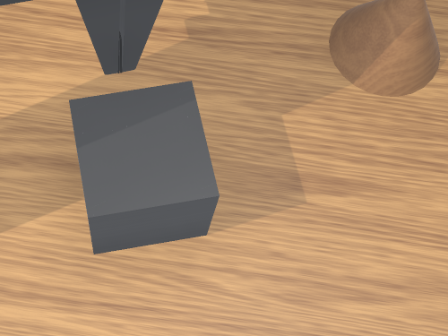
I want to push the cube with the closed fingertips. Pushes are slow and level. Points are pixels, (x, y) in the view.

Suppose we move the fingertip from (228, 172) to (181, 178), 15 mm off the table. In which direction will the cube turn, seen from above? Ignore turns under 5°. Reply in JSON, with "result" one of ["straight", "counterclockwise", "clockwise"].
{"result": "straight"}
